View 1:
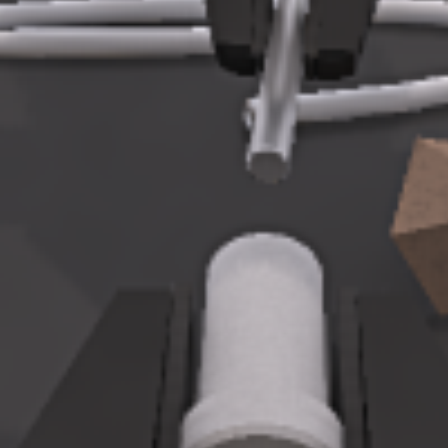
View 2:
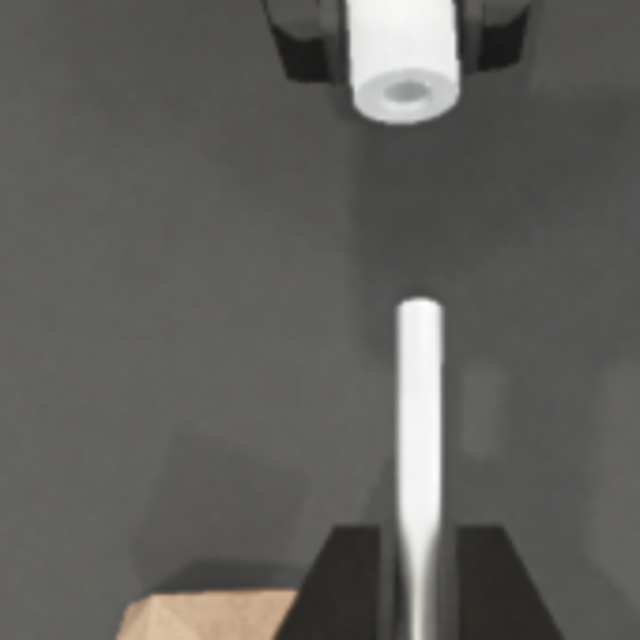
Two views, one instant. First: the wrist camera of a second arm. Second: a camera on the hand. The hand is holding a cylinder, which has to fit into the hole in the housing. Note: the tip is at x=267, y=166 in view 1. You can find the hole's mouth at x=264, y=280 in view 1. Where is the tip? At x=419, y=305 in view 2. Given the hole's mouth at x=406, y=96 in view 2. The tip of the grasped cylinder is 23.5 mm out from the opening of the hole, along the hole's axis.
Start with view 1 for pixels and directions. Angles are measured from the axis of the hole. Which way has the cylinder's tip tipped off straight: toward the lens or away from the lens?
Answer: Toward the lens, by 2°.
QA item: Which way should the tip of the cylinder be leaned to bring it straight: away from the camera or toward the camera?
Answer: The tip should be leaned 2° away from the camera.
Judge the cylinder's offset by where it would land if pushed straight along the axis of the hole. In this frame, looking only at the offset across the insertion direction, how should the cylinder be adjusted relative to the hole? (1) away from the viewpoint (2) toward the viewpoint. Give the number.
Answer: 2
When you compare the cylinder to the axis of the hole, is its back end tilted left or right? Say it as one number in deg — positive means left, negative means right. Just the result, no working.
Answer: -4
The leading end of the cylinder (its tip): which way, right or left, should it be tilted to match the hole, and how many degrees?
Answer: Right, 4°
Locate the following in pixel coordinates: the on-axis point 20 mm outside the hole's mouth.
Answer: x=267, y=172
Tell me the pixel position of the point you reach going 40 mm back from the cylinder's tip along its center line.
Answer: x=290, y=19
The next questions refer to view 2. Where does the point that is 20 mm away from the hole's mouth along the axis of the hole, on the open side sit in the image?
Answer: x=418, y=270
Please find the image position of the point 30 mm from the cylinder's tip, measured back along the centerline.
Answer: x=418, y=560
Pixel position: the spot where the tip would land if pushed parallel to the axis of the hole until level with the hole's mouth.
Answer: x=406, y=103
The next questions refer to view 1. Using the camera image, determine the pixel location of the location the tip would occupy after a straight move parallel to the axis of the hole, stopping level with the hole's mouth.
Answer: x=265, y=290
